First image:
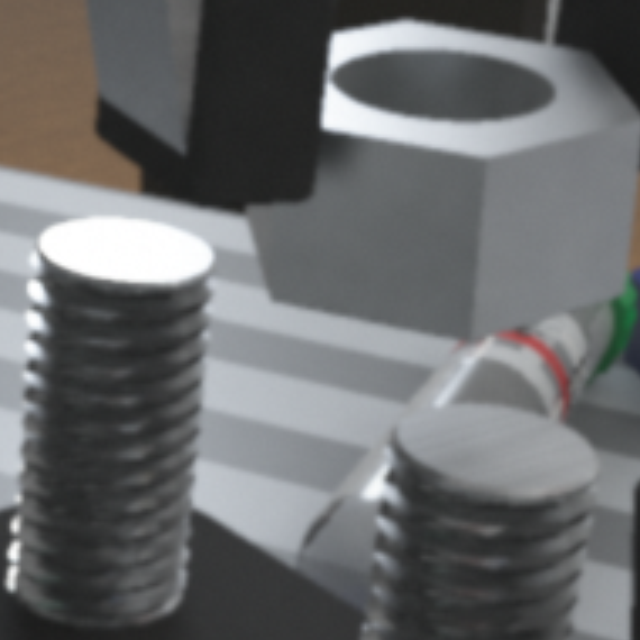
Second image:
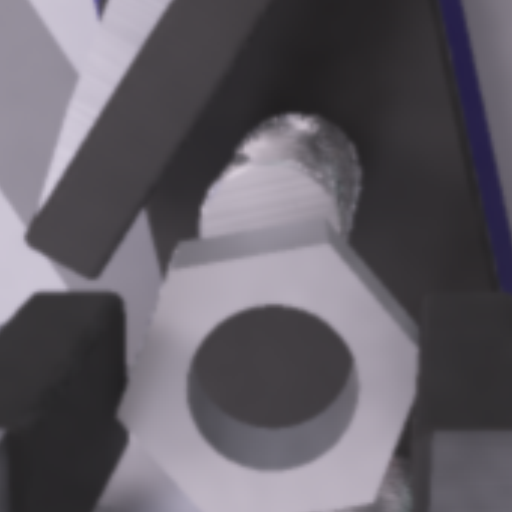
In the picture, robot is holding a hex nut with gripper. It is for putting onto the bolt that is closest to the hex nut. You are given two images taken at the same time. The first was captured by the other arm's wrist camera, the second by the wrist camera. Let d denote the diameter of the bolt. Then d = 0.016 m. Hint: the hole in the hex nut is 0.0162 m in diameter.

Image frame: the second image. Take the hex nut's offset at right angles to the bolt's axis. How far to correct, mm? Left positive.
1 mm

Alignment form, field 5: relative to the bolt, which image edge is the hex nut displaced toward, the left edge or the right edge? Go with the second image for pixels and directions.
Right edge

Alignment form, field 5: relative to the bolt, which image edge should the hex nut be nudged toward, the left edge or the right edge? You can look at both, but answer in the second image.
Left edge

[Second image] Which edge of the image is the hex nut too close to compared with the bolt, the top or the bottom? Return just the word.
bottom

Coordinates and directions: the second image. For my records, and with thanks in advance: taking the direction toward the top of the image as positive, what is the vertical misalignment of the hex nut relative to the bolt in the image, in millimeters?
-10 mm

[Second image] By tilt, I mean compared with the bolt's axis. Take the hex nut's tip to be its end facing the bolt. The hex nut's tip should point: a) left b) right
b

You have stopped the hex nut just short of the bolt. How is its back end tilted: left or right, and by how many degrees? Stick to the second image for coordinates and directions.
Right, 5°
